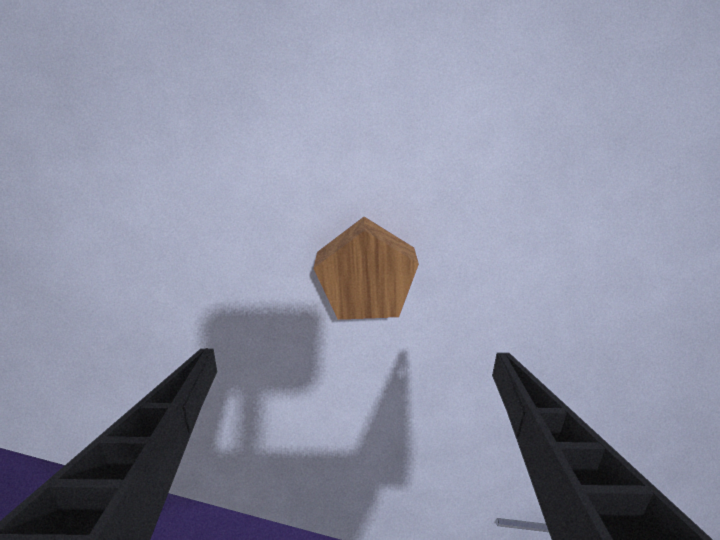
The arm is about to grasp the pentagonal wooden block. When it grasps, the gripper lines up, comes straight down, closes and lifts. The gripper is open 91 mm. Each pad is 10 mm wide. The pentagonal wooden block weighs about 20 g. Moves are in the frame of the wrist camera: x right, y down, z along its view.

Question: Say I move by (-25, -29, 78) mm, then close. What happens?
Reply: A finger hits the pentagonal wooden block on the way in.

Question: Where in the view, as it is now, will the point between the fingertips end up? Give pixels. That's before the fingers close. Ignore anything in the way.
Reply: (307, 271)

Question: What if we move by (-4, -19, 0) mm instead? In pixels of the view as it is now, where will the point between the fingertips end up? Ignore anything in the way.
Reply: (341, 304)

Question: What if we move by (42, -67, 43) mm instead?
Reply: (454, 184)

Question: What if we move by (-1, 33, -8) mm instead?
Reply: (352, 474)
